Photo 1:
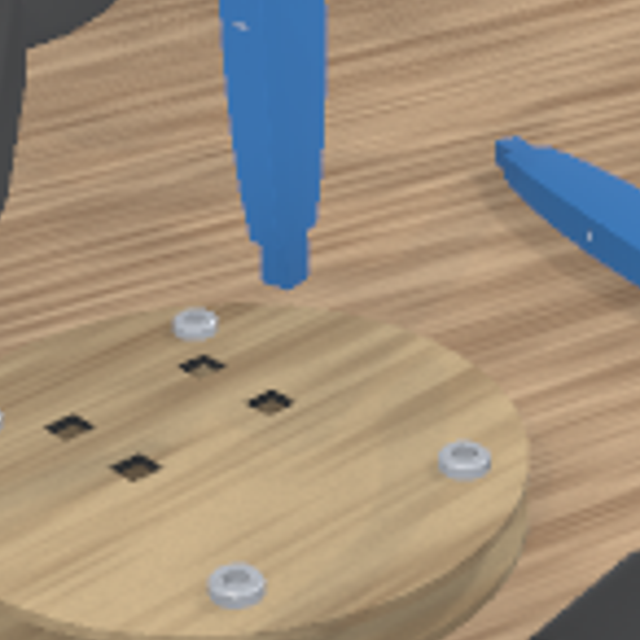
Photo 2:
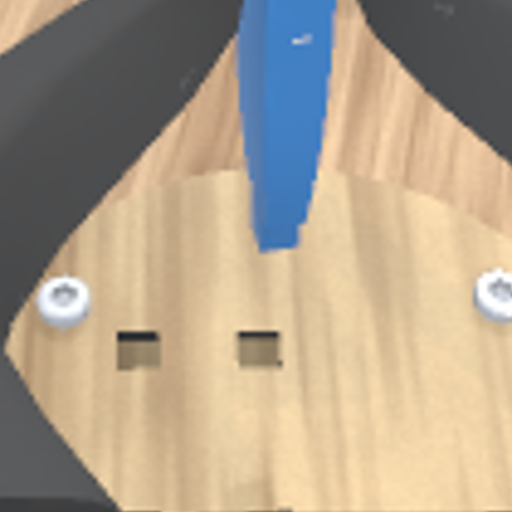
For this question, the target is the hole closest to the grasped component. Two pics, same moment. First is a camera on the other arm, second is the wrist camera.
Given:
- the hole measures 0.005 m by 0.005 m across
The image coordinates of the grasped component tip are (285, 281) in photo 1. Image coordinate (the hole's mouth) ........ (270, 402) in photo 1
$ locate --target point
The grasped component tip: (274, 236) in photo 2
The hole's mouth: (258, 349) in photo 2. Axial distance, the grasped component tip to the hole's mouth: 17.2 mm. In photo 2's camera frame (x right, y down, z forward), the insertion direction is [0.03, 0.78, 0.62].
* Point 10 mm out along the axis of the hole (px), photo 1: (266, 334)
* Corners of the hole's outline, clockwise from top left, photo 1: (243, 402), (271, 389), (297, 402), (268, 416)
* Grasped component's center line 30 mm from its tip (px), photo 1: (275, 61)
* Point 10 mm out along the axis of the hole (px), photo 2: (260, 295)
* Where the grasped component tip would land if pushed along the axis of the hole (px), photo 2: (271, 331)
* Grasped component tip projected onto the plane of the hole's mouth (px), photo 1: (291, 400)
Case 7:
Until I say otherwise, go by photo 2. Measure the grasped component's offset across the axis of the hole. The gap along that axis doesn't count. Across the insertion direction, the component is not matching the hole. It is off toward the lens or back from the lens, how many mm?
Back from the lens, 2.5 mm.
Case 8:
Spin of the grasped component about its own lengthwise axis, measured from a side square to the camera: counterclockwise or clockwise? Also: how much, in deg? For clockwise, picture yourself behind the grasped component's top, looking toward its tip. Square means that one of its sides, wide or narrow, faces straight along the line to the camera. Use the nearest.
Unclear from this view: somewhere between 3 deg clockwise and 32 deg counterclockwise. I'd look again from closer, or from another side.
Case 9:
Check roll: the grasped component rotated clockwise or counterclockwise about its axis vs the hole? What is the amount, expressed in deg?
Can't tell exactly from this view: somewhere between 17 deg clockwise and 19 deg counterclockwise. A closer look or another angle would help.
